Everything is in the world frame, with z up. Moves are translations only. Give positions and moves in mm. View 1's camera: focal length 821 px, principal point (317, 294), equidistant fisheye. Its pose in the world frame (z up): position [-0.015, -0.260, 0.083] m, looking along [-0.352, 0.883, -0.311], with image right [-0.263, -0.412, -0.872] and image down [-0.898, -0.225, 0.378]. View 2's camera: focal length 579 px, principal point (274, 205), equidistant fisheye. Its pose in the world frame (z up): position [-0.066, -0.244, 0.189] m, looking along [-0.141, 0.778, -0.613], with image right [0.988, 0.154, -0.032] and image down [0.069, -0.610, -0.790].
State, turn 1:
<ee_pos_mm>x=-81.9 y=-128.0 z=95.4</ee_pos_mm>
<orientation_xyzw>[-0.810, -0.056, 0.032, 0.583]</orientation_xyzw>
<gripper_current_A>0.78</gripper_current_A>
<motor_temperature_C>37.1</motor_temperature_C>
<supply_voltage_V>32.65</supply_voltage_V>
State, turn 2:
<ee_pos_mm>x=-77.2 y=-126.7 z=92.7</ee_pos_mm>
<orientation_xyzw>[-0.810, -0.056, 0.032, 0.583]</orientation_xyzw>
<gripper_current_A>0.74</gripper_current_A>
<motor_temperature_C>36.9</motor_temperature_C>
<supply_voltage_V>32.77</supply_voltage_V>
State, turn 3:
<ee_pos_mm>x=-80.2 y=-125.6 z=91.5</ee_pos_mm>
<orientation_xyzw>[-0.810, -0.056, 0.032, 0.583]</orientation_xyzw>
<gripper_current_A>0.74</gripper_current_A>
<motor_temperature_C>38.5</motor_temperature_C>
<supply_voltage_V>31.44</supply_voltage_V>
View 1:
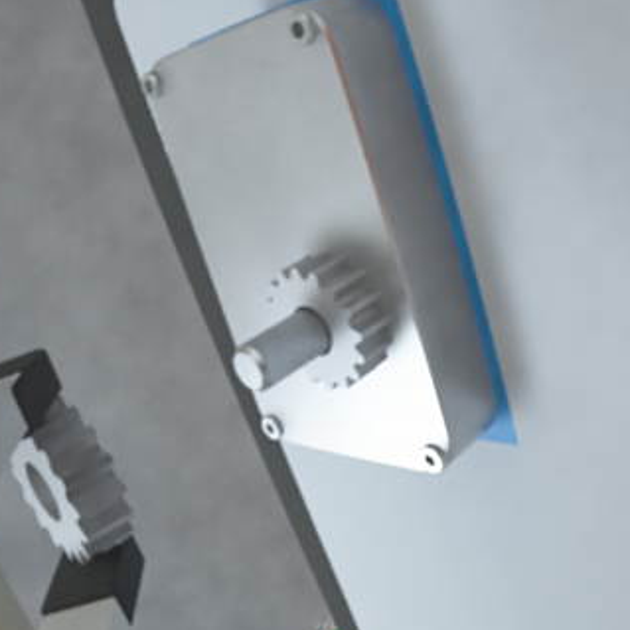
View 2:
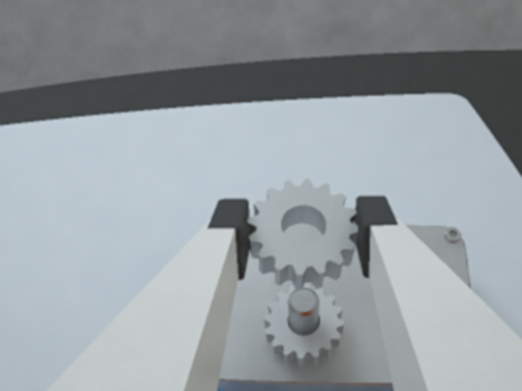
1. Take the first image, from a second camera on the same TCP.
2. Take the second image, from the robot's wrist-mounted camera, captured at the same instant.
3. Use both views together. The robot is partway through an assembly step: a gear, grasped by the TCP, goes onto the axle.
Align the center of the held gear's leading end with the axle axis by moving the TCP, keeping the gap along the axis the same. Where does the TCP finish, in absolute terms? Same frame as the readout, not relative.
x=-80.1 y=-126.5 z=91.2
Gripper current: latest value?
0.74 A
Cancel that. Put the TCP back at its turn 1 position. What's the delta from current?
x=-1.7 y=-2.4 z=3.9
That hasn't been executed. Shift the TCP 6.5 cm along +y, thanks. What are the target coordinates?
x=-80.2 y=-60.6 z=91.5
